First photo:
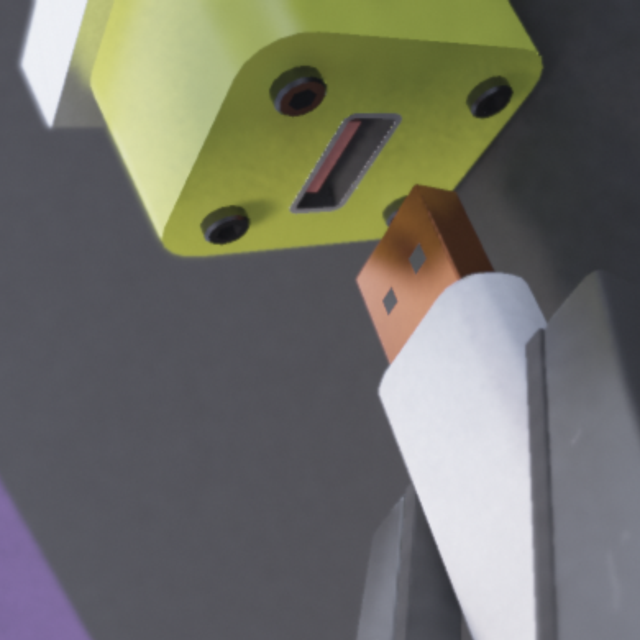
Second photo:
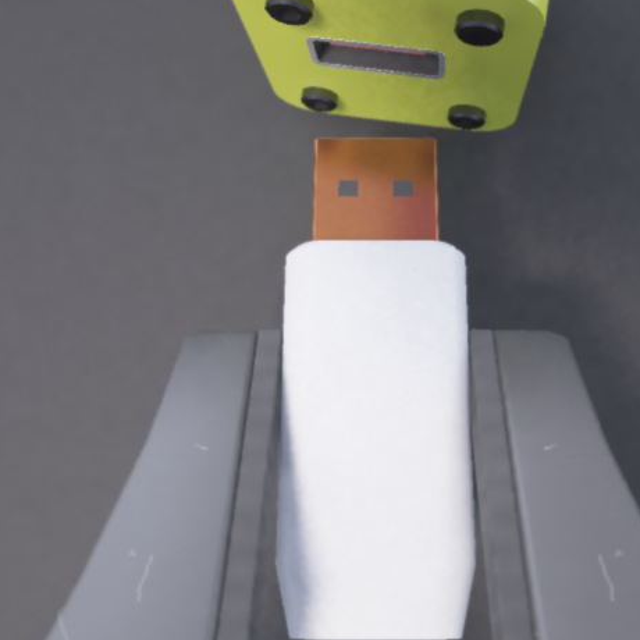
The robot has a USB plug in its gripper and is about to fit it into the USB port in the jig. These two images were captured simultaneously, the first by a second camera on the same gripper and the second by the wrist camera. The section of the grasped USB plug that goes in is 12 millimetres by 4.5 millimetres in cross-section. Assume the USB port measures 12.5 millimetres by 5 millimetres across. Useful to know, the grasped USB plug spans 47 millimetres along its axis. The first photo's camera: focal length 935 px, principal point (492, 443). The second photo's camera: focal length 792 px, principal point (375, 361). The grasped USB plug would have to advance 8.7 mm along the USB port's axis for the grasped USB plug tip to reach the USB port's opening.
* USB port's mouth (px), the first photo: (343, 165)
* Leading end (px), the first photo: (404, 235)
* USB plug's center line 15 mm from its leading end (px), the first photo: (462, 367)
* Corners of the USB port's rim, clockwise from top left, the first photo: (350, 117), (397, 118), (337, 206), (293, 209)
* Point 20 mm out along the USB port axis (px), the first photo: (440, 352)
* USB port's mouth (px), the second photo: (376, 58)
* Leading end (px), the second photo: (375, 149)
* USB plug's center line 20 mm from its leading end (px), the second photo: (375, 335)
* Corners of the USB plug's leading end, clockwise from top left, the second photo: (314, 136), (436, 136), (433, 161), (318, 161)
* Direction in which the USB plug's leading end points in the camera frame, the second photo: [0.00, -0.96, 0.29]
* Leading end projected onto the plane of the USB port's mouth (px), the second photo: (387, 66)
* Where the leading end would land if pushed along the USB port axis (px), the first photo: (363, 157)
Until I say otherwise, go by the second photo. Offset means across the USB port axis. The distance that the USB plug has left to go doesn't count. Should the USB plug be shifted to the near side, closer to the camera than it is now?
Yes
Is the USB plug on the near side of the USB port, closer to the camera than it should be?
No
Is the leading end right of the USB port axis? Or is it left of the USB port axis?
Right
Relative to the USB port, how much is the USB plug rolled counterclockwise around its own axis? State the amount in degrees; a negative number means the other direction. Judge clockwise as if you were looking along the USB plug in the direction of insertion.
-2
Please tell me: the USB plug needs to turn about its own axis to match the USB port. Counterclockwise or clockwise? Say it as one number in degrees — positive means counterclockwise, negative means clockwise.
2
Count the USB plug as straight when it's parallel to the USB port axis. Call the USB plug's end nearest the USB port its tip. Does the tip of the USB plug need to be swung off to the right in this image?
Yes.
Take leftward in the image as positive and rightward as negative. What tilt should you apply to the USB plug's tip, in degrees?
-7°
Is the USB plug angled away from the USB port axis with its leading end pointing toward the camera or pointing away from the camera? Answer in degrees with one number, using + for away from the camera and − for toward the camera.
14
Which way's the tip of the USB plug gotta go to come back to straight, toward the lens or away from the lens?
Toward
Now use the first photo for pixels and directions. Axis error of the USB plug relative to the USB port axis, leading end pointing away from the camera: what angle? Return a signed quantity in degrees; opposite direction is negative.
15
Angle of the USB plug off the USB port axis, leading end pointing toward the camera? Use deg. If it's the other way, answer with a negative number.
-15
